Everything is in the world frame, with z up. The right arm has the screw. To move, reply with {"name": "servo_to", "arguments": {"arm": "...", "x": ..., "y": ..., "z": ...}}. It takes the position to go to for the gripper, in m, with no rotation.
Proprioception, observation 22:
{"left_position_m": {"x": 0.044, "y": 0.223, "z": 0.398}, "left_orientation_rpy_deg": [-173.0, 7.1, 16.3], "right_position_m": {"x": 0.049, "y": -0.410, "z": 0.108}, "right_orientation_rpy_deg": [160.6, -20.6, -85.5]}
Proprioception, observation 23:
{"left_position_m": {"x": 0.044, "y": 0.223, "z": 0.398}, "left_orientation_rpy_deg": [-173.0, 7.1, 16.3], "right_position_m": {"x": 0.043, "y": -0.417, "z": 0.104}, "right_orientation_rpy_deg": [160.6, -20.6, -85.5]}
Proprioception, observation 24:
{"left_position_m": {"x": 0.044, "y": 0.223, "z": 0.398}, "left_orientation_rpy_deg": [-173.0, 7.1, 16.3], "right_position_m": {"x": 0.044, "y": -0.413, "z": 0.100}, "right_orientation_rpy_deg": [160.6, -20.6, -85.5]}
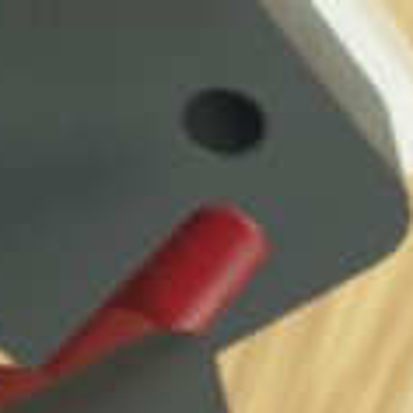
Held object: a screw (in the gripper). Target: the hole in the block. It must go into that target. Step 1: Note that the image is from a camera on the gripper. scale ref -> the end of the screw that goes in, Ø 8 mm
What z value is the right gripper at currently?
0.100 m

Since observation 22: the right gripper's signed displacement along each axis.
{"x": -0.005, "y": -0.003, "z": -0.008}

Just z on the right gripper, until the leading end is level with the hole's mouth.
{"name": "servo_to", "arguments": {"arm": "right", "x": 0.044, "y": -0.413, "z": 0.073}}

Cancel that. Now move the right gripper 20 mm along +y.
{"name": "servo_to", "arguments": {"arm": "right", "x": 0.044, "y": -0.393, "z": 0.100}}

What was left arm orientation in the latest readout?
[-173.0, 7.1, 16.3]
